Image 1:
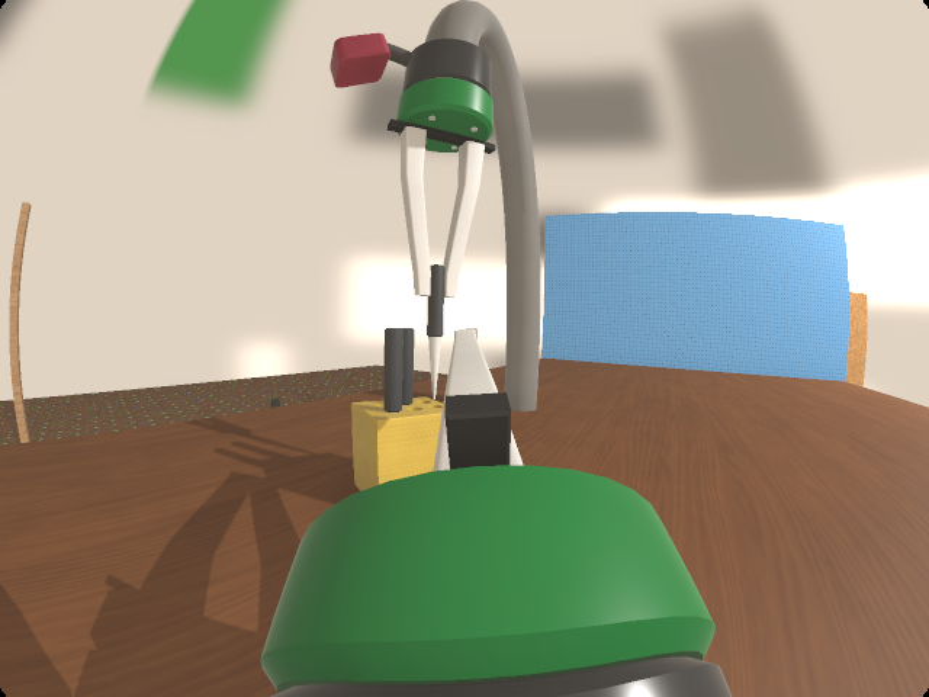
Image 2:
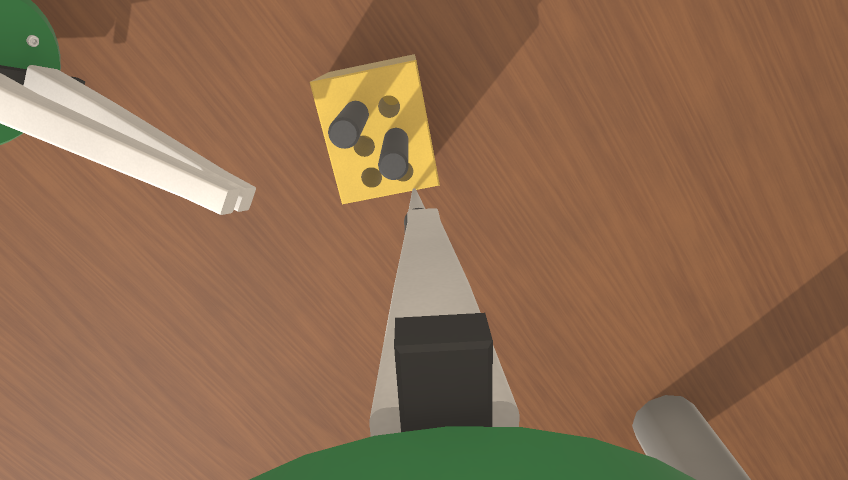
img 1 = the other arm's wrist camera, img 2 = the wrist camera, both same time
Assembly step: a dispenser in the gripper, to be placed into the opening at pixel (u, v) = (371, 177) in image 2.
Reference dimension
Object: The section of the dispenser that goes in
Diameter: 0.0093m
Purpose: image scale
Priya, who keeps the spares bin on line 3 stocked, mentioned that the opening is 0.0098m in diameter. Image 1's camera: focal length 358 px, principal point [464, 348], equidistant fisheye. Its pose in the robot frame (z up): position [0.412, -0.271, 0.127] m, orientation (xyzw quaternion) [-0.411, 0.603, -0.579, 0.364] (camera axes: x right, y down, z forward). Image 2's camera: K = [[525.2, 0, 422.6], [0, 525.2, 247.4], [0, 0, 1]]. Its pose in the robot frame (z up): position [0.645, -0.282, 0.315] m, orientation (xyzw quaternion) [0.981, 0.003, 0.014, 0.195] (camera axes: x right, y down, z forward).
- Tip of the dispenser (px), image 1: [434, 398]
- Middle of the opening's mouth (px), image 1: [435, 406]
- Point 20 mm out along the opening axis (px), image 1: [436, 376]
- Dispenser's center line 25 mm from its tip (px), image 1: [434, 363]
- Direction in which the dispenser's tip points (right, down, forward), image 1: [-0.02, 1.00, 0.04]
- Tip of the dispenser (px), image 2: [414, 190]
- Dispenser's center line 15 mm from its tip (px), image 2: [415, 199]
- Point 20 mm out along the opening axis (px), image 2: [368, 189]
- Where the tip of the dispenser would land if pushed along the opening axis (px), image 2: [414, 189]
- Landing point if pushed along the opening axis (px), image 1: [434, 399]

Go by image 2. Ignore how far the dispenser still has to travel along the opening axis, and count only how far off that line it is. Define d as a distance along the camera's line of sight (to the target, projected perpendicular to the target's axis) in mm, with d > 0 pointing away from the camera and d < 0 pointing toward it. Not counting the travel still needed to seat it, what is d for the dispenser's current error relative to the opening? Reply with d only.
4

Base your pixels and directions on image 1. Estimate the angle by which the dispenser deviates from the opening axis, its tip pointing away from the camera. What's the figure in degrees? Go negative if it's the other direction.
-1

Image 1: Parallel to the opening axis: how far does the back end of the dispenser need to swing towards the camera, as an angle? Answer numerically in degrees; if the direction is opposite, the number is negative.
1
